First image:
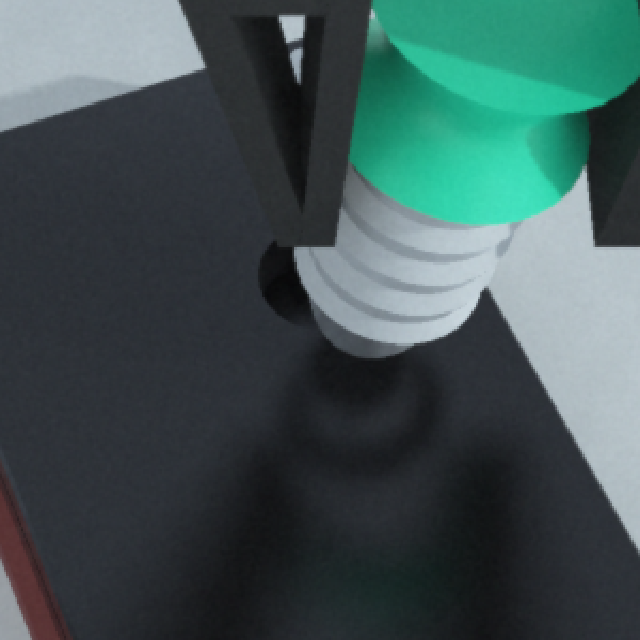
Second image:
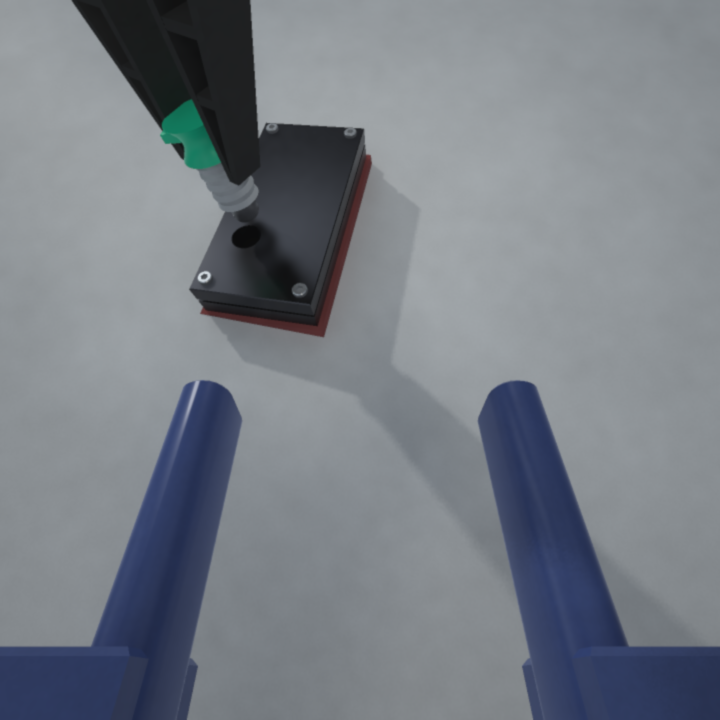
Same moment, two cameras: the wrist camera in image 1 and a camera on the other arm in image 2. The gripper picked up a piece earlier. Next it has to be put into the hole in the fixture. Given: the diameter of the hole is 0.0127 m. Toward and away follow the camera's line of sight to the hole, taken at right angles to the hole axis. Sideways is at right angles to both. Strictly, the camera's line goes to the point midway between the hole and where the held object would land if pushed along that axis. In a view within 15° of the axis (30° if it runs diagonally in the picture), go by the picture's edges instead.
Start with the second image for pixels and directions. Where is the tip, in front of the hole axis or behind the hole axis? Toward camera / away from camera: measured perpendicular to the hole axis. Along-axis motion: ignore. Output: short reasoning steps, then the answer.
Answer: The second image: tip at (248, 214), hole at (246, 236)
The first image: tip at (364, 315), hole at (322, 276)
Let g be the gap along the axis, d the offset away from the second image's camera, and s the offset to the right in the second image
s ≈ 4.6 mm
In the second image it looks 7.6 mm out along the axis: 0.73 g + 0.68 d - 0.01 s = 7.6
In the first image it looks 4.4 mm across the axis (right is positive): 0.92 d - 0.39 s = 4.4
Solving: g = 4.2 mm, d = 6.7 mm
=> Behind

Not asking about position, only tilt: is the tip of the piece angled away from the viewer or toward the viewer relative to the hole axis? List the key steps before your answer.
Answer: Tip at (248, 214)
30 mm back along its center line: (209, 146)
If it were straight, that would be at (219, 149)
The difference has a component of 7.3 px away from the viewer
At about 1.81 px/mm, that's 7.3 / 1.81 = 4.0 mm
Its back end leans asin(4.0 / 30) = 8° that way, so its tip points toward the viewer
=> Toward

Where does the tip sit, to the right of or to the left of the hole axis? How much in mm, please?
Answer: Right, 4.6 mm
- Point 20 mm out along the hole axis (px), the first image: (339, 142)
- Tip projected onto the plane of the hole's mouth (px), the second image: (251, 222)
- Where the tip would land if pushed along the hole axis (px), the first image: (360, 340)
